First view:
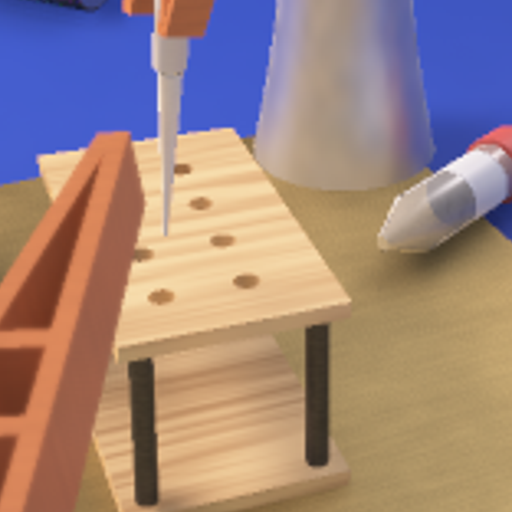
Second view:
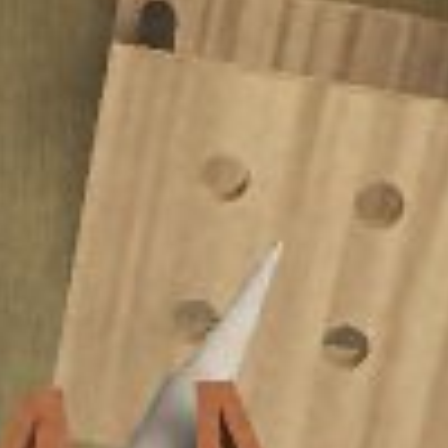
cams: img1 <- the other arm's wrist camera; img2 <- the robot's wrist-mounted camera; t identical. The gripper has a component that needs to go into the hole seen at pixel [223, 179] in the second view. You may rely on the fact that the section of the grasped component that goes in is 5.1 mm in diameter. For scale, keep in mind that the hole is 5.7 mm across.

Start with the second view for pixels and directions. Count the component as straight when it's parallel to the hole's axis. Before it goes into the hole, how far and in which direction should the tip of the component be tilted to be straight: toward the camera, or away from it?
3° toward the camera
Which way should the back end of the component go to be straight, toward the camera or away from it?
Away from the camera, by 3°.
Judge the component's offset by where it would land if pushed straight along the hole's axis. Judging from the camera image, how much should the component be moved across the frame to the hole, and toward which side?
5.3 mm toward the left
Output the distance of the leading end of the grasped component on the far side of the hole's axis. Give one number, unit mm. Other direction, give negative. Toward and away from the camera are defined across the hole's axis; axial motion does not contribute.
4.5
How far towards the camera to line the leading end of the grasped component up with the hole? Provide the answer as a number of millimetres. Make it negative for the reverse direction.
4.5
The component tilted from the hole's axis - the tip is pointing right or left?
right
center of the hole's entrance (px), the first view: [161, 296]
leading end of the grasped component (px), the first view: [165, 234]
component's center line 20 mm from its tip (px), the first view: [167, 158]
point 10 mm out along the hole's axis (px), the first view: [159, 254]
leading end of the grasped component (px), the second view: [277, 245]
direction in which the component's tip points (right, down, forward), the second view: [0.25, -0.34, 0.91]
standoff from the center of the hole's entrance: 10.6 mm
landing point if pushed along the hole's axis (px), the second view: [273, 212]
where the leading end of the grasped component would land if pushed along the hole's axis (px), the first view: [167, 279]
